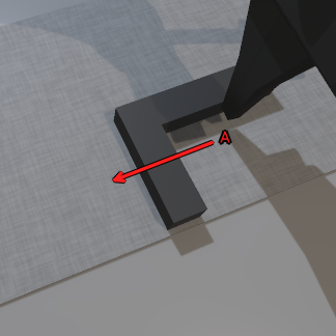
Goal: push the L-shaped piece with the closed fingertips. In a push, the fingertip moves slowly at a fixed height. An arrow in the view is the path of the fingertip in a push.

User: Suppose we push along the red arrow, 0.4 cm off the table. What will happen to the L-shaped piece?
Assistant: It slides, and turns clockwise by about 10° (seen from above).
